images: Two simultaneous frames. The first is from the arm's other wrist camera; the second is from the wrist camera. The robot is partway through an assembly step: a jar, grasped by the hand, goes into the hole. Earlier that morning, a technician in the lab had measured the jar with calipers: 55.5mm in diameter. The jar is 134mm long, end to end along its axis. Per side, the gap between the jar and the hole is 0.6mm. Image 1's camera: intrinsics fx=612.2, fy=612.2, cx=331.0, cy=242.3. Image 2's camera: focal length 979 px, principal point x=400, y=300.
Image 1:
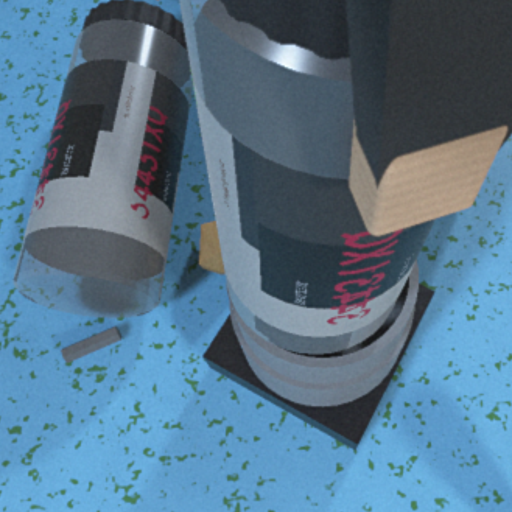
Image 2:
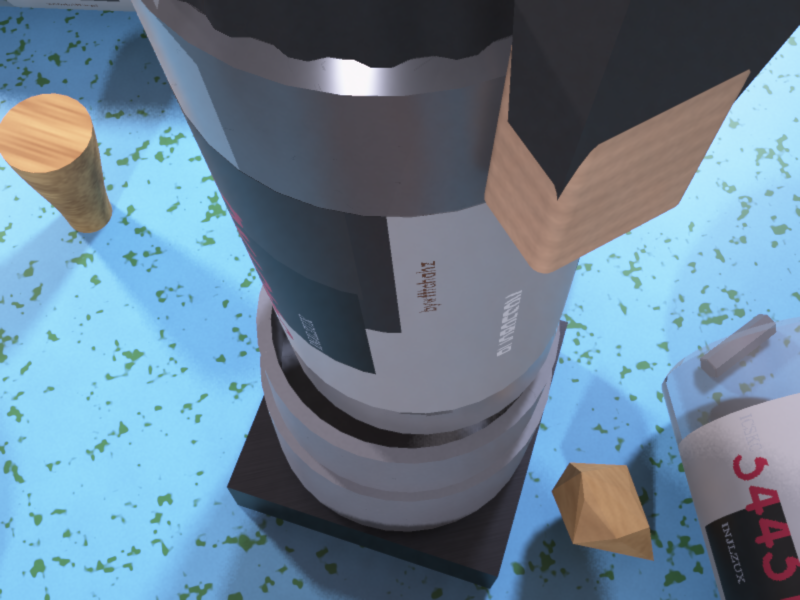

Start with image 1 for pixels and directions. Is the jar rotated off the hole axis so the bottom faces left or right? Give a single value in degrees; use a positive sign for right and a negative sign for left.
-4
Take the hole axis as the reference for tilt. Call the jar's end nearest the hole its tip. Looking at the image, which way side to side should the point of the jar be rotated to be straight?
Right
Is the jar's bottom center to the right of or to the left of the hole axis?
left
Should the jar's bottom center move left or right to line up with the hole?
right
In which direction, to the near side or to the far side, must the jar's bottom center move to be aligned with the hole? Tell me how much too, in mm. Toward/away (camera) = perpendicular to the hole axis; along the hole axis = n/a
far side, 0.9 mm
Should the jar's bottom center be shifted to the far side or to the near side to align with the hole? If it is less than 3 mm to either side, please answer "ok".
ok
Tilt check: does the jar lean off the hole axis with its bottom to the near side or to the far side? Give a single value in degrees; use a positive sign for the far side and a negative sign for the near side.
-3
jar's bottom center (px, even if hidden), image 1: x=313, y=272
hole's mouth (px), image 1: x=322, y=272
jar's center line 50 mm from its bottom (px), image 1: x=325, y=189
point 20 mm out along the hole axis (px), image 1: x=323, y=246
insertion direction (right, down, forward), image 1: [-0.02, 0.42, 0.91]
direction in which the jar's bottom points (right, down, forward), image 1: [-0.09, 0.46, 0.89]
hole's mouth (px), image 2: x=408, y=315
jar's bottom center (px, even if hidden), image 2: x=421, y=304
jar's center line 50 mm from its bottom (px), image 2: x=414, y=190
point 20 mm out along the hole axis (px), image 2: x=410, y=272
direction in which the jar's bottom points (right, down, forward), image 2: [0.04, 0.36, 0.93]
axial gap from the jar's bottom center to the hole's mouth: 2.2 mm
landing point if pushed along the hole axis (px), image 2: x=421, y=308
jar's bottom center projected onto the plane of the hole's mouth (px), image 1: x=313, y=274
